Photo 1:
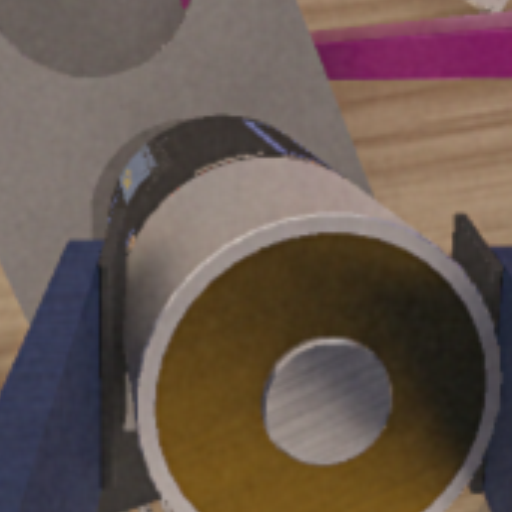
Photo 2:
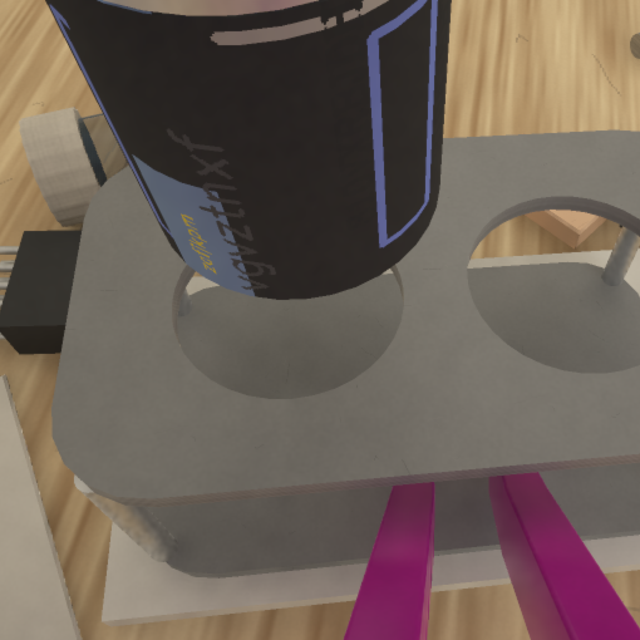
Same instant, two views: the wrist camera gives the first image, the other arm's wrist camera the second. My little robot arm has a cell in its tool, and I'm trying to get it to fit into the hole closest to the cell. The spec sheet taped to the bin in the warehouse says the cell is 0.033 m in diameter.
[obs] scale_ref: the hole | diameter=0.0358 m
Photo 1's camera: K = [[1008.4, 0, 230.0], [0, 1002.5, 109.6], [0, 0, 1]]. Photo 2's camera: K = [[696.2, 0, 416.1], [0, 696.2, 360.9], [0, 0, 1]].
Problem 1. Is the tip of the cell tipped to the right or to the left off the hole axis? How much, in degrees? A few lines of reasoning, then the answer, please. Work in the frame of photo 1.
Tip at (220, 225)
50 mm back along its center line: (296, 351)
If it were straight, that would be at (258, 350)
The difference has a component of 38.7 px to the right
At about 10.2 px/mm, that's 38.7 / 10.2 = 3.8 mm
Its back end leans asin(3.8 / 50) = 4° that way, so its tip points to the left
Answer: 4° left
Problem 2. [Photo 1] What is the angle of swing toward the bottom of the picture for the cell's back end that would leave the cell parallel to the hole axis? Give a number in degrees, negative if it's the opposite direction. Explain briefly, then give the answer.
Tip at (220, 225)
50 mm back along its center line: (296, 351)
If it were straight, that would be at (258, 350)
The difference has a component of 2.7 px toward the bottom of the picture
At about 9.8 px/mm, that's 2.7 / 9.8 = 0.3 mm
Its back end leans asin(0.3 / 50) = 0° that way
Answer: 0
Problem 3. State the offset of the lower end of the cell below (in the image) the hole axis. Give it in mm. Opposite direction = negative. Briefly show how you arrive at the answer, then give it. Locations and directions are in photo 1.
Tip at (220, 225), hole at (193, 218)
Gap along the axis ≈ 28.9 mm
Pushed straight in, it lands at (208, 185)
Its miss has a component of 33.1 px toward the top of the picture
Scale that way ≈ 5.57 px/mm
Offset = 33.1 / 5.57 = 5.9 mm
Answer: -5.9
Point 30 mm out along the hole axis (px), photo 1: (202, 267)
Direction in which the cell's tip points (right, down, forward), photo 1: [-0.16, -0.13, 0.98]
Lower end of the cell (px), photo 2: (299, 181)
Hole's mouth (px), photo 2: (289, 297)
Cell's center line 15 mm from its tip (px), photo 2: (278, 78)
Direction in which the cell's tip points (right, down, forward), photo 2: [-0.01, 0.45, 0.89]
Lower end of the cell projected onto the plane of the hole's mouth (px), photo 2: (319, 320)
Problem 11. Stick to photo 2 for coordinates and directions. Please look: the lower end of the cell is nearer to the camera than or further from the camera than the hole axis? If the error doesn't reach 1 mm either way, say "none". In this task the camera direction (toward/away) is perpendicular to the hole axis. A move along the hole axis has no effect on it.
Nearer
